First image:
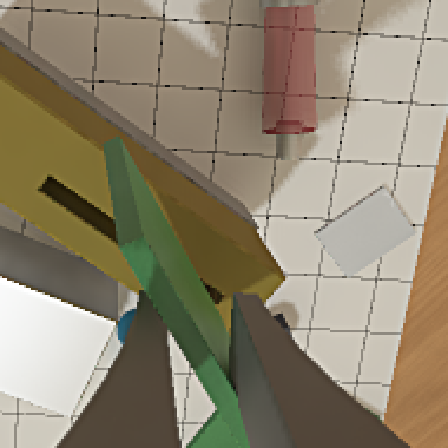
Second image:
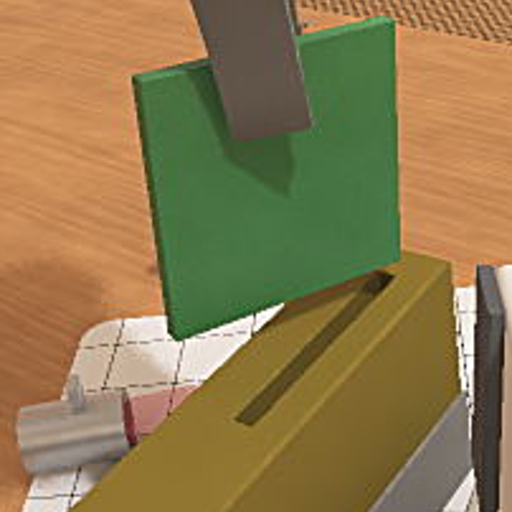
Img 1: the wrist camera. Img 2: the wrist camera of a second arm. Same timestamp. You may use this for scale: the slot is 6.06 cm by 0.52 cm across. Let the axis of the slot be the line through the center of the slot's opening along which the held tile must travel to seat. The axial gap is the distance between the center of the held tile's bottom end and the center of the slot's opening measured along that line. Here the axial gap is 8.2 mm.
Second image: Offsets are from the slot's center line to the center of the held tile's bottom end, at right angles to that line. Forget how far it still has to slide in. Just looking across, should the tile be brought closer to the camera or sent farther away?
closer
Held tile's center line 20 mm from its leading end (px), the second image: x=284, y=220
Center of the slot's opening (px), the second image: x=320, y=341
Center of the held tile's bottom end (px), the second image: x=290, y=295
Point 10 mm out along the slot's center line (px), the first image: x=135, y=257
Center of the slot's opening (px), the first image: x=133, y=244
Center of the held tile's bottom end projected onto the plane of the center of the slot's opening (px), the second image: x=294, y=323
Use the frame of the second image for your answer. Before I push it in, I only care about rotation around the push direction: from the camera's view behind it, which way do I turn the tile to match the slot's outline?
Counterclockwise
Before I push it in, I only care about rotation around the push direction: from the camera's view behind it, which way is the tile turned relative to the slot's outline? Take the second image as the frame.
Clockwise
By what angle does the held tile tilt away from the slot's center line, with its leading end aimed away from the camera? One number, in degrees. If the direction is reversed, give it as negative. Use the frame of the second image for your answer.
-2.6
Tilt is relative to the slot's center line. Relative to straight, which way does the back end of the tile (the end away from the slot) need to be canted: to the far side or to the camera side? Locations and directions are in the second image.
Camera side
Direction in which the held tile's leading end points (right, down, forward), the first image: [-0.06, -0.34, 0.94]
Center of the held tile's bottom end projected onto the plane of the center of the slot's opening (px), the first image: x=162, y=224
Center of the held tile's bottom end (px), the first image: x=165, y=234
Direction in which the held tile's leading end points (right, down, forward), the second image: [0.03, 0.88, 0.47]
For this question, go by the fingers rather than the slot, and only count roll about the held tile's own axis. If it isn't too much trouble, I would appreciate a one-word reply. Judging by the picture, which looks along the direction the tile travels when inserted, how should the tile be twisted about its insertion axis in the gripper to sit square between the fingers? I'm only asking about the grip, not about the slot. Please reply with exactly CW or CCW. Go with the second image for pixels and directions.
CW
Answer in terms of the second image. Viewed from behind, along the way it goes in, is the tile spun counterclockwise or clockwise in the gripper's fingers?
counterclockwise
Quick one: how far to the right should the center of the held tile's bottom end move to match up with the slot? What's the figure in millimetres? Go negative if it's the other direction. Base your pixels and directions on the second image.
5.3
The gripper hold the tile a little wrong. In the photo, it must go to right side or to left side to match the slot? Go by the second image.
Right side
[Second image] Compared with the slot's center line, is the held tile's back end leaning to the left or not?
No
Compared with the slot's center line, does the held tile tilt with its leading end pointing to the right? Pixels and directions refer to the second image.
No
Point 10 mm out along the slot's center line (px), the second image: x=315, y=306
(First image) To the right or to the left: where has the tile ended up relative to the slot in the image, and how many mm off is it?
To the right, 8.9 mm
